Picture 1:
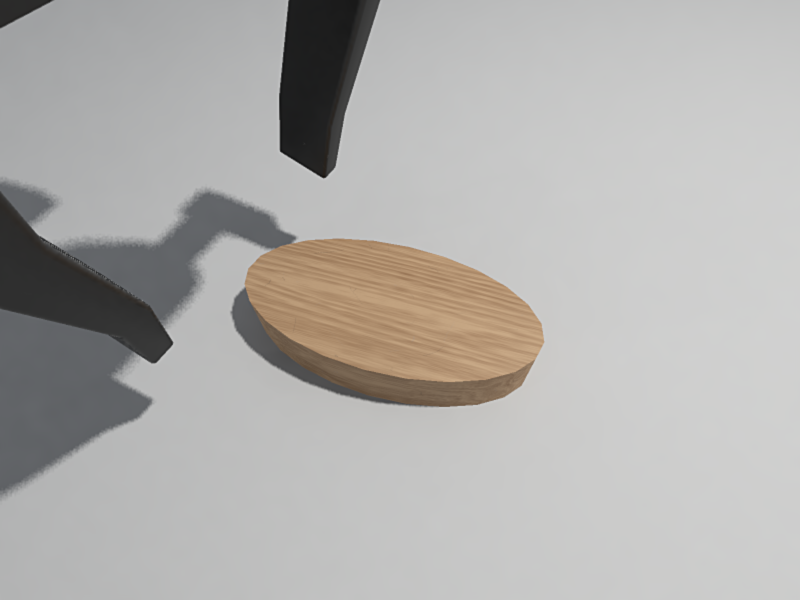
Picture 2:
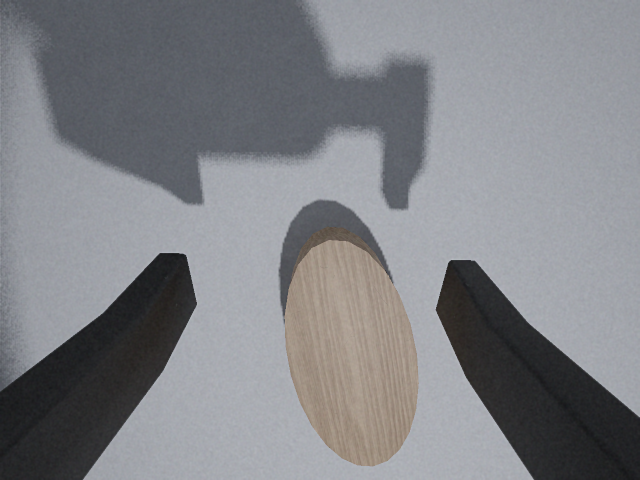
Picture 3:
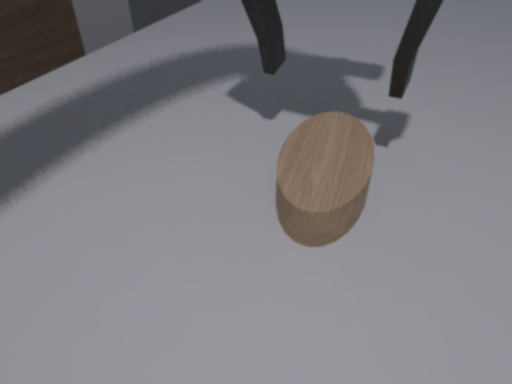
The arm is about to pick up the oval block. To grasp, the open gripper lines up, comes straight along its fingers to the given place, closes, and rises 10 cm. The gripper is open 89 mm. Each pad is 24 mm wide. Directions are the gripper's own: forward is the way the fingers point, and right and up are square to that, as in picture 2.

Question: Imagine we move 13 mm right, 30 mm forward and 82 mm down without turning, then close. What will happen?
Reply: It's held firmly, and lifts cleanly.
